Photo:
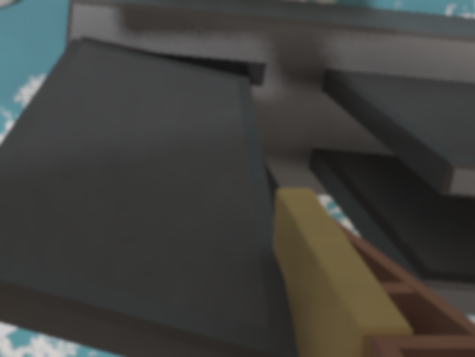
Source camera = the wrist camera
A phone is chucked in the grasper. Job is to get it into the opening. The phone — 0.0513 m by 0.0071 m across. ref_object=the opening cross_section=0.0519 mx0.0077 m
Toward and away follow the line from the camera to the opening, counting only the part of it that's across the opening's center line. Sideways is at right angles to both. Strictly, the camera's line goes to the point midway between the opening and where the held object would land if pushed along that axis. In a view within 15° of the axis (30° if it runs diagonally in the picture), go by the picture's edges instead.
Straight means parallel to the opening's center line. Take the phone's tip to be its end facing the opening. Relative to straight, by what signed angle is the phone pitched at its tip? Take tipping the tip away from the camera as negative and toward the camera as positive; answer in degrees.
+2°
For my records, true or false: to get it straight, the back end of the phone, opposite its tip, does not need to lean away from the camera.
True
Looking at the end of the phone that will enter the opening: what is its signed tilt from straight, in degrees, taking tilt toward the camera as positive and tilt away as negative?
2°
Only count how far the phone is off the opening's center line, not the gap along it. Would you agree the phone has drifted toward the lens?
Yes
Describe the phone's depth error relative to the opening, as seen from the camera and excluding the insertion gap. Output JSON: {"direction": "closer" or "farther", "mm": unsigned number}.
{"direction": "closer", "mm": 5.5}
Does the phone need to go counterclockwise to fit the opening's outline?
Yes
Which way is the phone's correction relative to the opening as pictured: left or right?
Right
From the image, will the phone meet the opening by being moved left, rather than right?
No
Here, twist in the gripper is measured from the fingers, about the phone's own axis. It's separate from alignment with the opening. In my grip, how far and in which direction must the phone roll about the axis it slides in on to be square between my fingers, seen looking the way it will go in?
11° counterclockwise
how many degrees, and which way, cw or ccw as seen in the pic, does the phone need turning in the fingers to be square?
11° ccw
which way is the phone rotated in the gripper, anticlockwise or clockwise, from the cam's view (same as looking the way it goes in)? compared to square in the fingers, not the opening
clockwise
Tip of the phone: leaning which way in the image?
Right
